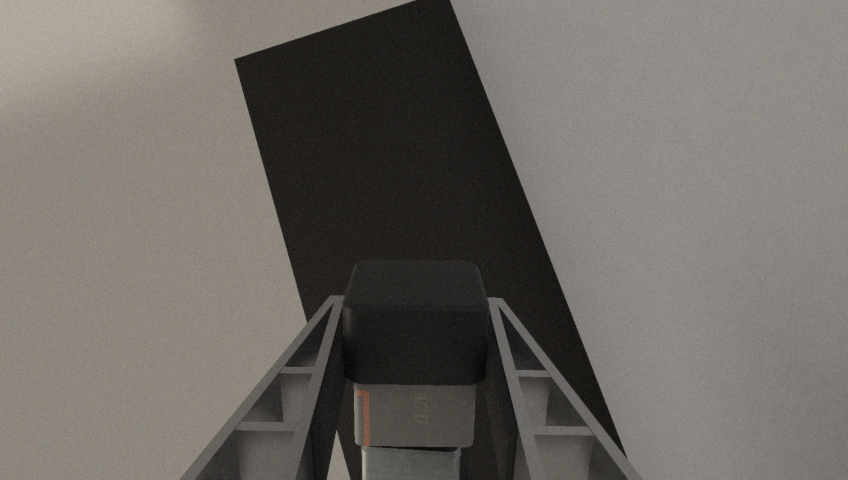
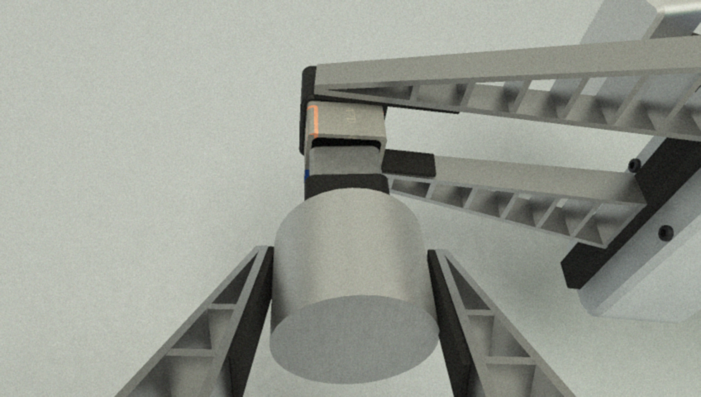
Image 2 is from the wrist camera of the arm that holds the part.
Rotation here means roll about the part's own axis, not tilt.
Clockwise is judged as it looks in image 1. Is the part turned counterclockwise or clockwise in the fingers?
Counterclockwise
